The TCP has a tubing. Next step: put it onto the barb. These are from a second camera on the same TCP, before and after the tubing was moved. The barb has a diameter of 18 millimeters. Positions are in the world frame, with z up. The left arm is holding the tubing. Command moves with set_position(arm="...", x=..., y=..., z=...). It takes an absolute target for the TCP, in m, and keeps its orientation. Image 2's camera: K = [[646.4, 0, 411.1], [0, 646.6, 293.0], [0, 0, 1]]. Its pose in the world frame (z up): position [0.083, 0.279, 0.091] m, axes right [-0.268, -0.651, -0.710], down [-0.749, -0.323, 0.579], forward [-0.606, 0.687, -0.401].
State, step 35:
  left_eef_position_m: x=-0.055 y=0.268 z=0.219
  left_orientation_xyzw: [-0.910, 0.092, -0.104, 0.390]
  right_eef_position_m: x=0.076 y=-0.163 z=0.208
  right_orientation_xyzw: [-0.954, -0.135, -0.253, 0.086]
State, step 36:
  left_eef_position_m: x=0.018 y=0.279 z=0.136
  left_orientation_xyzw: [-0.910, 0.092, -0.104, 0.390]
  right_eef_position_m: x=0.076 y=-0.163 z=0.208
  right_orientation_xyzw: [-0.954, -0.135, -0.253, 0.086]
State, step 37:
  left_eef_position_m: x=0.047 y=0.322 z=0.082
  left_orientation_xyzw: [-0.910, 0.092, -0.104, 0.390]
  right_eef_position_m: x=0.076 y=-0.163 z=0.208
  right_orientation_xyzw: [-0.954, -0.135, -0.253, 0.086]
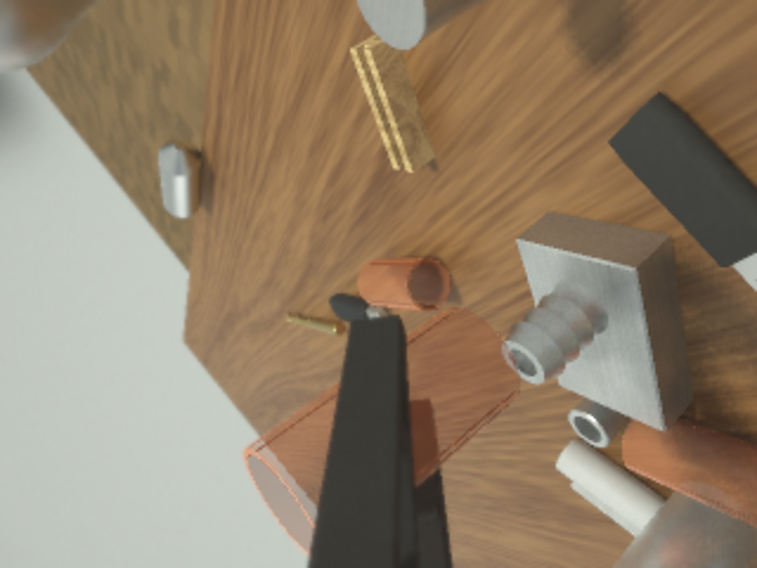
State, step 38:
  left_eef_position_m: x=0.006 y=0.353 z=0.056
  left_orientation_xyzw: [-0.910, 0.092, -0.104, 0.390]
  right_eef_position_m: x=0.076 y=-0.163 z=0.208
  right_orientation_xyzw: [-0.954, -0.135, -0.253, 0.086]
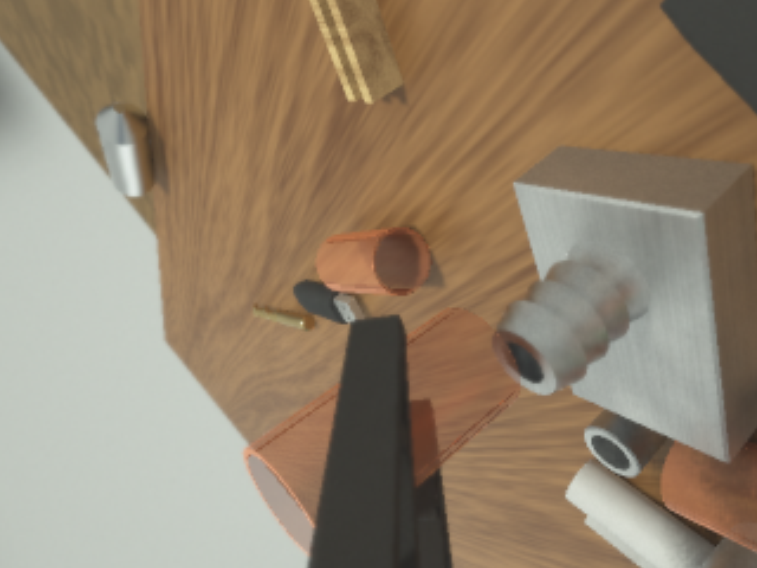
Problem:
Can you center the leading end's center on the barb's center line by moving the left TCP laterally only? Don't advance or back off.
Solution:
set_position(arm="left", x=0.007, y=0.344, z=0.056)
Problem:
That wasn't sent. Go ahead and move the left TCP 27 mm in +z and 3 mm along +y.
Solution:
set_position(arm="left", x=0.006, y=0.356, z=0.083)
